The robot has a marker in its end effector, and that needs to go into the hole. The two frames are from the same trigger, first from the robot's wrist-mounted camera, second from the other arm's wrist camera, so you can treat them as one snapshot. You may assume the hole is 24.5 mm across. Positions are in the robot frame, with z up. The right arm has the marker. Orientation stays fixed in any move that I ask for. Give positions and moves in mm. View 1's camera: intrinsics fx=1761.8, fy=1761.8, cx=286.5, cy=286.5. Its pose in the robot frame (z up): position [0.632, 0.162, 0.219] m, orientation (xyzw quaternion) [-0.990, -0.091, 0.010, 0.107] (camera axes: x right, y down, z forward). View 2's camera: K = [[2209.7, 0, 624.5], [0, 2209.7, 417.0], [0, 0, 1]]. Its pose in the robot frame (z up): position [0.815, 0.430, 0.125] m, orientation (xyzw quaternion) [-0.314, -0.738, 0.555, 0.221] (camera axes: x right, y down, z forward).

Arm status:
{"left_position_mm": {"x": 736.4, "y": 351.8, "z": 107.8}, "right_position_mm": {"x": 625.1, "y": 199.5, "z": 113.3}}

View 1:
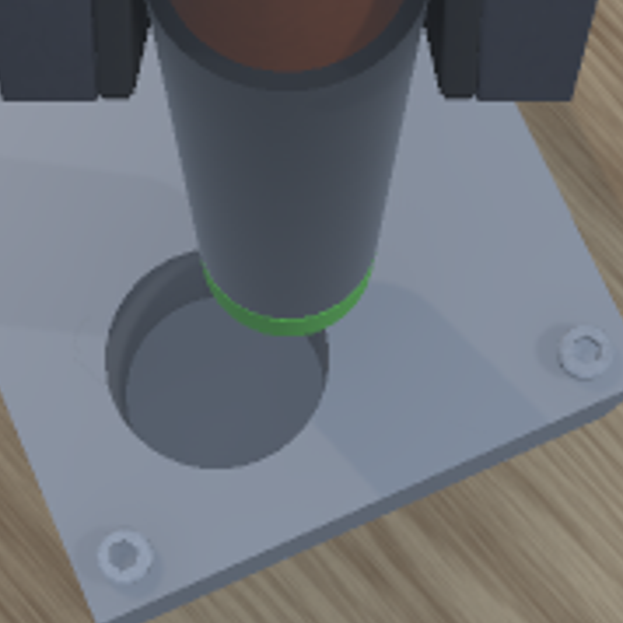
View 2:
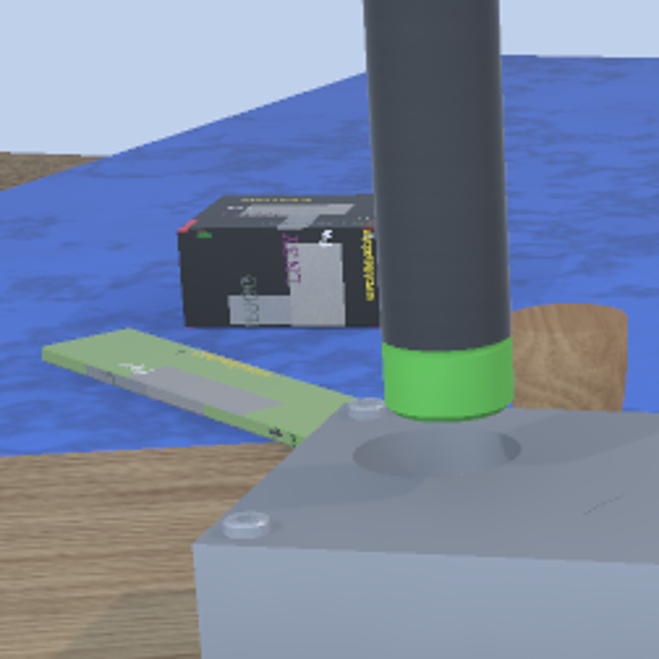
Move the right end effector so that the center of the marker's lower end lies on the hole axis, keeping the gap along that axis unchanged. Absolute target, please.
{"x": 619.2, "y": 189.1, "z": 113.3}
